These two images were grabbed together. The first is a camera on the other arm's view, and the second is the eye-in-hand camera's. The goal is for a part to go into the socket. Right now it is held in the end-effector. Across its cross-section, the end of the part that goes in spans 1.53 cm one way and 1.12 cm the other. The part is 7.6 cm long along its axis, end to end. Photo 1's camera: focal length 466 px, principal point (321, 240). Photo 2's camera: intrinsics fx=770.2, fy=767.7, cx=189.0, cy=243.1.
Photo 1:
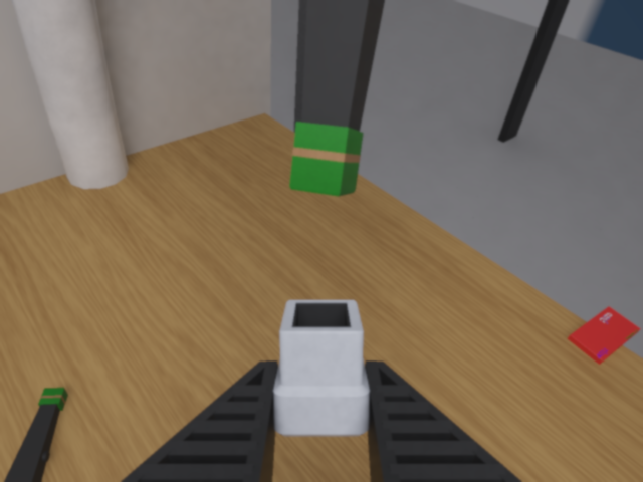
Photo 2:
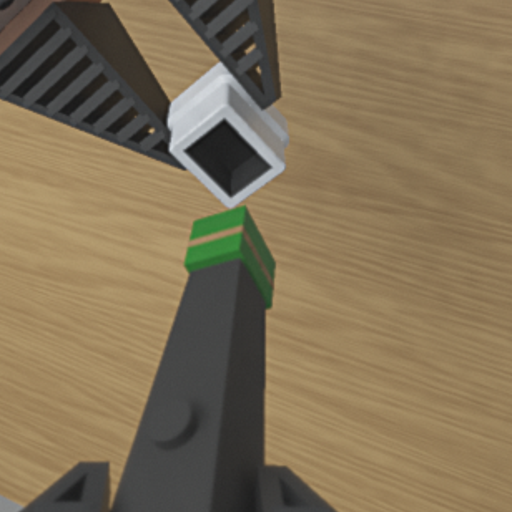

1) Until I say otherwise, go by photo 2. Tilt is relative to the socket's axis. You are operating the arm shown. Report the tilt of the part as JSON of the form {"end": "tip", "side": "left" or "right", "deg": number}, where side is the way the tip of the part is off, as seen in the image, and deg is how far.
{"end": "tip", "side": "right", "deg": 5}
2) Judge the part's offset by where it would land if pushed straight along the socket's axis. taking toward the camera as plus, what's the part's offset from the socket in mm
-3 mm
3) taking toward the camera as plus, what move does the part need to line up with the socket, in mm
+3 mm
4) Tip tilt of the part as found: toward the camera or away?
As found, the tip is tilted 4° toward the camera.
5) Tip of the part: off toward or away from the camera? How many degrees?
Toward, 4°
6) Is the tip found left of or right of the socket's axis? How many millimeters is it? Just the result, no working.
Right, 2 mm
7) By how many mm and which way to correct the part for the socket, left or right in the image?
2 mm left
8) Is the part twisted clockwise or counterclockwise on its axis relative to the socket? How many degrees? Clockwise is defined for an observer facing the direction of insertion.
Clockwise, 17 degrees
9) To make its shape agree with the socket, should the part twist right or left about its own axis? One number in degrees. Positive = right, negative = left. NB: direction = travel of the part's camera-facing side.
-17
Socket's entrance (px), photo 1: (321, 314)
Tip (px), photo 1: (324, 191)
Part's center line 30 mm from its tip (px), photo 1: (341, 52)
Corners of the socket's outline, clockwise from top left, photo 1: (298, 303), (344, 303), (348, 326), (294, 326)
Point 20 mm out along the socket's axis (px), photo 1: (321, 228)
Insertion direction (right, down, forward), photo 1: [0.00, 0.98, 0.19]
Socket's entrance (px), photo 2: (227, 159)
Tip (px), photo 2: (235, 239)
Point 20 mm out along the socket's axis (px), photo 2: (226, 205)
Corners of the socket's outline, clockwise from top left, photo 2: (186, 151), (224, 120), (269, 167), (231, 195)
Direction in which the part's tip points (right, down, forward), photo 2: [0.14, -0.63, 0.77]
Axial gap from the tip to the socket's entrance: 28 mm
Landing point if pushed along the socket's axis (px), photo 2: (236, 170)
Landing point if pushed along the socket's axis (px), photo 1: (323, 309)
